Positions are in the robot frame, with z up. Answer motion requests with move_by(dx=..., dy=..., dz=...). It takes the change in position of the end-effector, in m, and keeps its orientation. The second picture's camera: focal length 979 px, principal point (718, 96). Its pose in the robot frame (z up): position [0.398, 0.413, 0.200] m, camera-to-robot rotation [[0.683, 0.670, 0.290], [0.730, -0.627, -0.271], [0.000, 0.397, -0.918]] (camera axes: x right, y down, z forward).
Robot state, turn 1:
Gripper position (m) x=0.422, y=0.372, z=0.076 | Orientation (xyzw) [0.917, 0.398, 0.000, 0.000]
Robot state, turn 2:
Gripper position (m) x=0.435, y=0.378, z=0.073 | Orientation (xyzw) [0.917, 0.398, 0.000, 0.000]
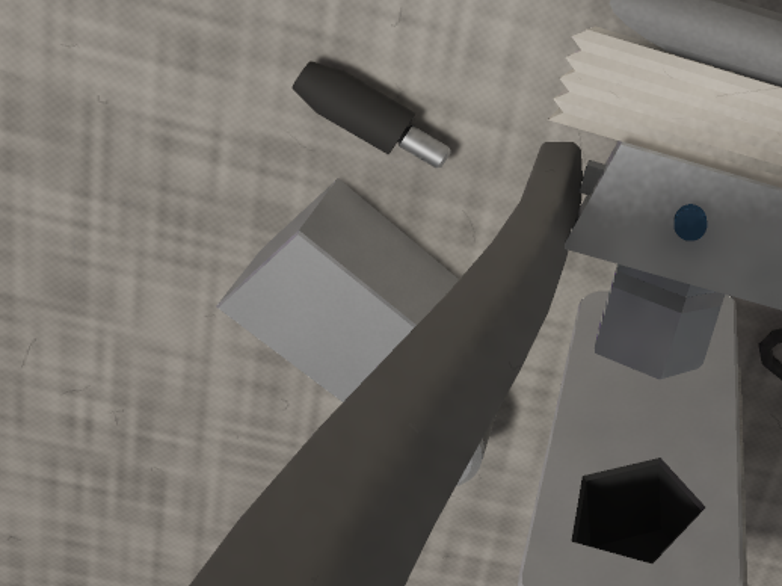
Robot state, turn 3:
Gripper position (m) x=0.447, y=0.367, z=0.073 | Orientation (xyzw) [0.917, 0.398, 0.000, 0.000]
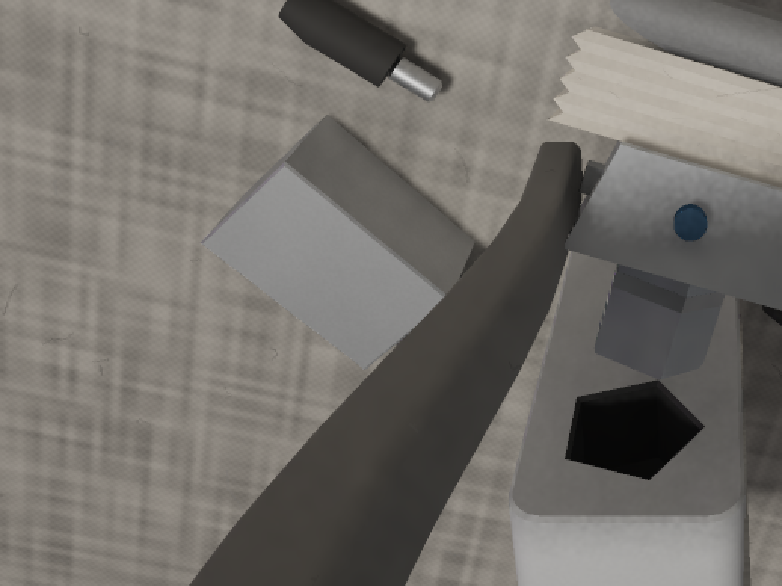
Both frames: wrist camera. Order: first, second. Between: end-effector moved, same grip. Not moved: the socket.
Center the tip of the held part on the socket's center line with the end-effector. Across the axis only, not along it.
move_by(dx=-0.001, dy=-0.002, dz=0.000)

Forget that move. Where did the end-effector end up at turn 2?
x=0.435, y=0.378, z=0.073

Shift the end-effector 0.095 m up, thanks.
move_by(dx=0.000, dy=0.000, dz=0.095)
